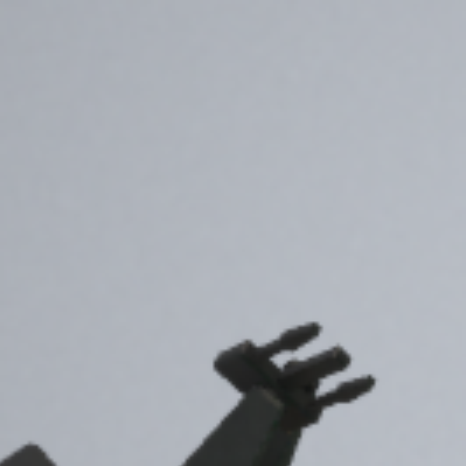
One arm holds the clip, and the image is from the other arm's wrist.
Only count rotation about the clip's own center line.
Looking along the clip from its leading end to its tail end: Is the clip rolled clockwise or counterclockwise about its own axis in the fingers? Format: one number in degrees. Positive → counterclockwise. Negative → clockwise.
20
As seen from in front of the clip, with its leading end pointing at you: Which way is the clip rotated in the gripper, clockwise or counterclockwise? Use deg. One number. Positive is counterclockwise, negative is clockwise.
20
